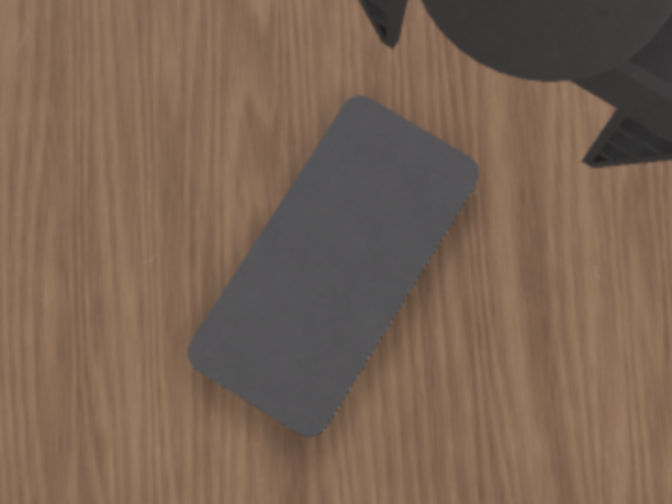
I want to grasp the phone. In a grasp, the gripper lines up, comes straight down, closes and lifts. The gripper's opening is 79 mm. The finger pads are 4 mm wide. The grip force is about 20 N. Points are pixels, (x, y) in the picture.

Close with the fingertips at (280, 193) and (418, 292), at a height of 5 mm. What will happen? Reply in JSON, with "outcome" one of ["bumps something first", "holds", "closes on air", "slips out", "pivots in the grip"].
{"outcome": "holds"}
